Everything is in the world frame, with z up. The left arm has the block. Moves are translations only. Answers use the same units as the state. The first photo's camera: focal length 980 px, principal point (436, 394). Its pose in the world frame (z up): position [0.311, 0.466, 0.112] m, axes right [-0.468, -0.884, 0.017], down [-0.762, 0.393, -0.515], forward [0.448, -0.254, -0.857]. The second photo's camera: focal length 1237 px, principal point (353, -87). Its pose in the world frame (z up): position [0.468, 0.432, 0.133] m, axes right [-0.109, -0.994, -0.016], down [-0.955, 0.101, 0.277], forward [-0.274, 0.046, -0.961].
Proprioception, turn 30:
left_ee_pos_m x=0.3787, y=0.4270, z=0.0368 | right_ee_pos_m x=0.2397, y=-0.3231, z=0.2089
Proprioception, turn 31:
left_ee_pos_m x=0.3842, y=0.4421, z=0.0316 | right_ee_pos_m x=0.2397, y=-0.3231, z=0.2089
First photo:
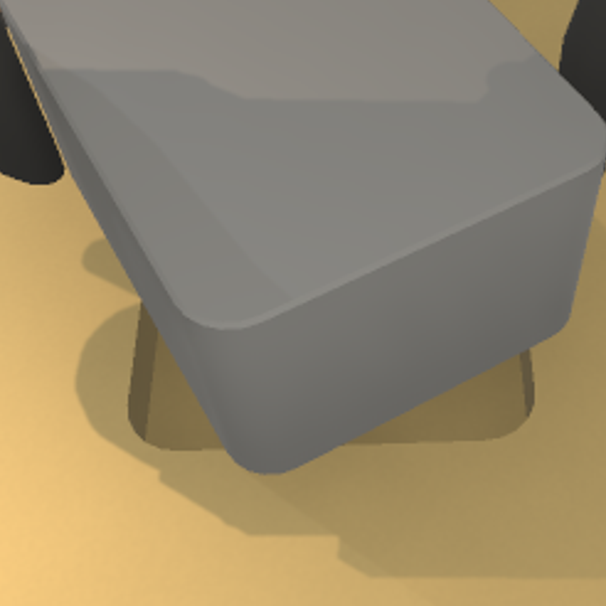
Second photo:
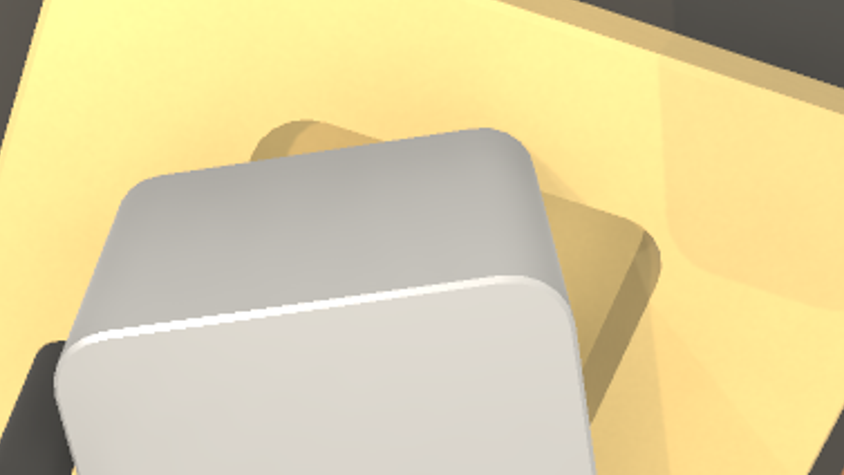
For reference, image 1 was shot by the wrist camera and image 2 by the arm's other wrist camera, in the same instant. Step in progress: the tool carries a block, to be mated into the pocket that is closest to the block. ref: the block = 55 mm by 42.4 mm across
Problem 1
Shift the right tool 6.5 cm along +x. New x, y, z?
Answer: x=0.3047, y=-0.3231, z=0.2089
